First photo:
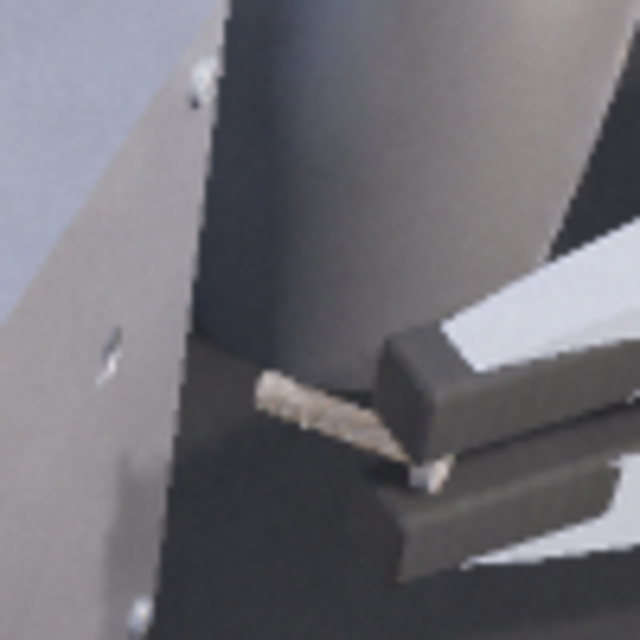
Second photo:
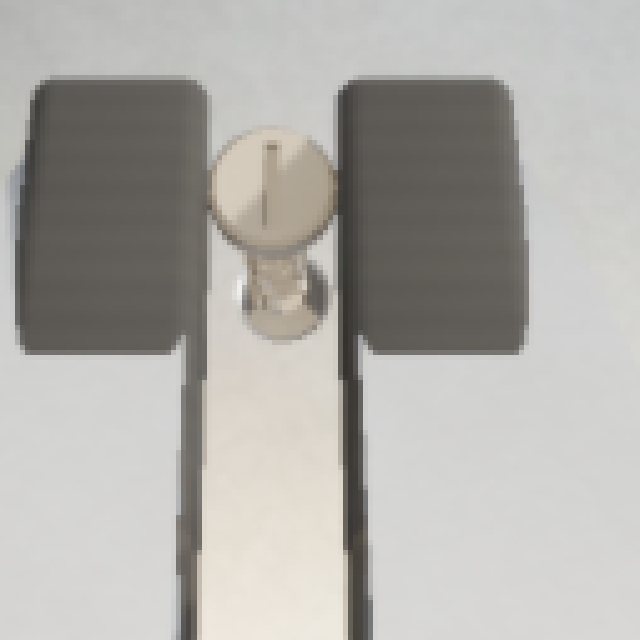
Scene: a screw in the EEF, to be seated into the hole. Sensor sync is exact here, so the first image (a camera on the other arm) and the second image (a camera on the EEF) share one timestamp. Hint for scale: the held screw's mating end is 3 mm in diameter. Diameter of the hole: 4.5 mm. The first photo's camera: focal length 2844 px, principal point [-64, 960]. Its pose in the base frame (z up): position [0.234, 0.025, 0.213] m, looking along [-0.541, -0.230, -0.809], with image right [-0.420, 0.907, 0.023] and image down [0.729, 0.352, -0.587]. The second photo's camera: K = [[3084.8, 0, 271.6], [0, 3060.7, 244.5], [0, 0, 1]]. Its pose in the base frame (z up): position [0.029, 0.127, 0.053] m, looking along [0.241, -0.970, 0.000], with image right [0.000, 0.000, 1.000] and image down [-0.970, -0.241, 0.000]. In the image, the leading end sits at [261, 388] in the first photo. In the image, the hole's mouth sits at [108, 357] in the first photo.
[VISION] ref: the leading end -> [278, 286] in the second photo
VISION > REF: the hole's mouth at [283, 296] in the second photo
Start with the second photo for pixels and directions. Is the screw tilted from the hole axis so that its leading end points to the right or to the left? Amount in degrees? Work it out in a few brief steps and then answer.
Leading end at [278, 286]
10 mm back along its center line: [274, 226]
If it were straight, that would be at [278, 236]
The difference has a component of 4.3 px to the left
At about 21.8 px/mm, that's 4.3 / 21.8 = 0.2 mm
Its rear end leans asin(0.2 / 10) = 1° that way, so its leading end points to the right
So: 1° right
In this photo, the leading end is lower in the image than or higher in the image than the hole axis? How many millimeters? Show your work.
Leading end at [278, 286], hole at [283, 296]
Gap along the axis ≈ 12.5 mm
Pushed straight in, it lands at [278, 339]
Its miss has a component of 43.6 px toward the bottom of the picture
Scale that way ≈ 18.27 px/mm
Offset = 43.6 / 18.27 = 2.4 mm
So: 2.4 mm lower
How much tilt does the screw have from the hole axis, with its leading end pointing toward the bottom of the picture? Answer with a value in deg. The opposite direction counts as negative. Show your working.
Leading end at [278, 286]
10 mm back along its center line: [274, 226]
If it were straight, that would be at [278, 236]
The difference has a component of 10.4 px toward the top of the picture
At about 20.97 px/mm, that's 10.4 / 20.97 = 0.5 mm
Its rear end leans asin(0.5 / 10) = 3° that way, so its leading end points toward the bottom of the picture
So: 3
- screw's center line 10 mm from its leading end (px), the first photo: [374, 432]
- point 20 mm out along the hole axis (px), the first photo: [337, 433]
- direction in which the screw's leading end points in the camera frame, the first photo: [-0.88, -0.40, 0.24]
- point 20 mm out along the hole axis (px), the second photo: [284, 200]
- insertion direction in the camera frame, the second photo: [0.00, 0.24, 0.97]
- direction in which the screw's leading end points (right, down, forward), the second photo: [0.02, 0.29, 0.96]
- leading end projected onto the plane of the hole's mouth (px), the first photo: [119, 342]
